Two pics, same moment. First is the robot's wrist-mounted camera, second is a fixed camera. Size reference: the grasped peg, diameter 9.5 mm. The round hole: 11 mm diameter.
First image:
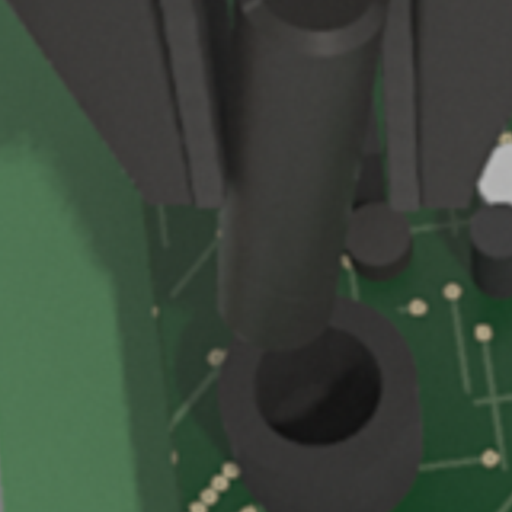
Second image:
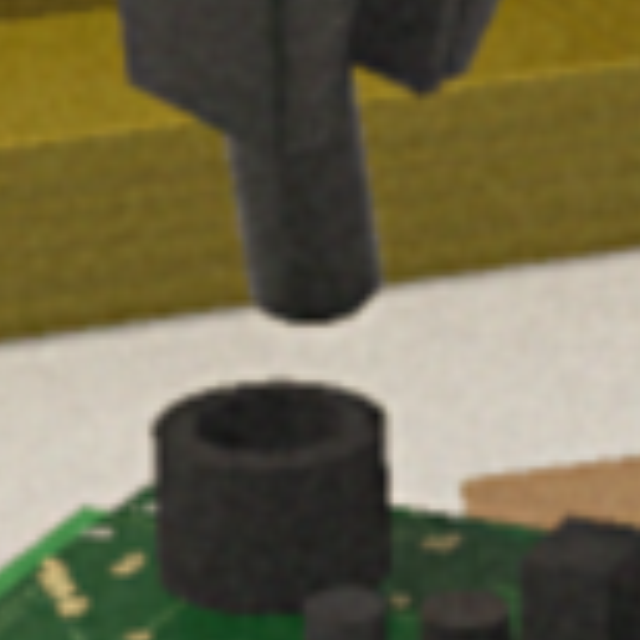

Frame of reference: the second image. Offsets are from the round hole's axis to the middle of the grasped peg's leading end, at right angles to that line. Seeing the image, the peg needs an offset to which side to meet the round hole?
The left
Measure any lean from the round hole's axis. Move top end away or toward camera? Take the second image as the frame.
away
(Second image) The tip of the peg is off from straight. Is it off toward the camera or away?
away
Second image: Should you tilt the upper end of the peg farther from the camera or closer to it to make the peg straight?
farther
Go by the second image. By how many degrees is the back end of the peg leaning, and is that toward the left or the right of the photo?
6°, toward the left.
